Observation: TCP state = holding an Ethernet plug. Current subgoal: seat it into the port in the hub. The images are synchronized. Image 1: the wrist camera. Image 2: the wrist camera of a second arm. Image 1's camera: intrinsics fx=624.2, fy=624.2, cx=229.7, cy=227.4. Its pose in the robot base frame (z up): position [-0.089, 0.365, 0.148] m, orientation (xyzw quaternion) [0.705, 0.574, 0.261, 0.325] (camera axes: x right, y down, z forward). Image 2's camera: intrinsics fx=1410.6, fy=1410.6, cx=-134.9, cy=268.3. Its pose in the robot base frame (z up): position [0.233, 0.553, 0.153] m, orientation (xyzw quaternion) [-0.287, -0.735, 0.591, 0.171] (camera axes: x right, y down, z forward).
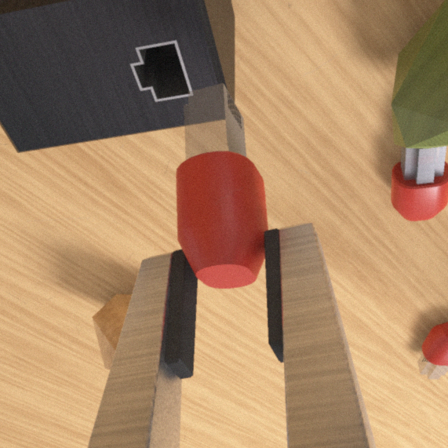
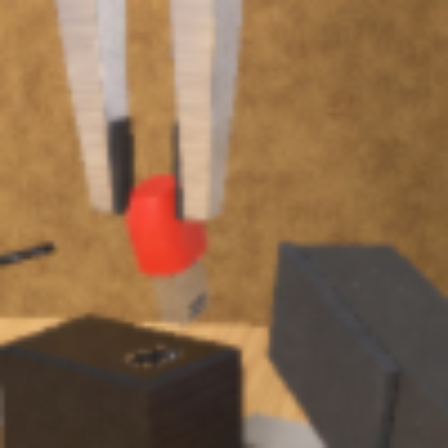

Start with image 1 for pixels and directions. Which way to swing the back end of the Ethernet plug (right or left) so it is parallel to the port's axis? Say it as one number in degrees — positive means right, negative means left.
-5

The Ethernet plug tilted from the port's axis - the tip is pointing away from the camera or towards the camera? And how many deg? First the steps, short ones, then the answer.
Tip at (216, 104)
30 mm back along its center line: (225, 256)
If it were straight, that would be at (213, 228)
The difference has a component of 33.0 px away from the camera
At about 4.02 px/mm, that's 33.0 / 4.02 = 8.2 mm
Its back end leans asin(8.2 / 30) = 16° that way, so its tip points towards the camera
Answer: Towards, 16 degrees

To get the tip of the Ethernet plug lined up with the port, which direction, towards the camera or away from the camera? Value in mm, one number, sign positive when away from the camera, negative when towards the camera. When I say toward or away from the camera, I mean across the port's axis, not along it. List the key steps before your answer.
Image 1: tip at (216, 104), port at (165, 72)
Image 2: tip at (187, 313), port at (153, 357)
Let g be the gap along the axis, d the offset away from image 1's camera, and s the offset to the right in image 1
s ≈ 10.3 mm
In image 1 it looks 4.3 mm out along the axis: 0.58 g + 0.81 d - 0.05 s = 4.3
In image 2 it looks 10.2 mm out along the axis: 0.95 g - 0.16 d - 0.27 s = 10.2
Solving: g = 13.1 mm, d = -3.4 mm
Answer: 3.4

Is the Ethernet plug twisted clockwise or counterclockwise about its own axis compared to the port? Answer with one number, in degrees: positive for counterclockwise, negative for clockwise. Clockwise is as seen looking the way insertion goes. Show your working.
Across its tip, its midline runs from (194, 110) to (239, 98)
Matched to the port, that would run from (193, 108) to (240, 100)
So it's rolled about 7° counterclockwise
Answer: 7
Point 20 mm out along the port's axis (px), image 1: (157, 138)
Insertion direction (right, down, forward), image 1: [0.00, -0.76, 0.65]
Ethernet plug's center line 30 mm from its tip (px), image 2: (159, 200)
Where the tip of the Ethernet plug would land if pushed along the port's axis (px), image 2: (189, 366)
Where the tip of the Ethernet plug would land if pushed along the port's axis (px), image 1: (218, 62)

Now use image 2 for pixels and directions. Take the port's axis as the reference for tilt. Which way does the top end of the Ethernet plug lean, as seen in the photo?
Left

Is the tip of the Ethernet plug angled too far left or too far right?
Too far right
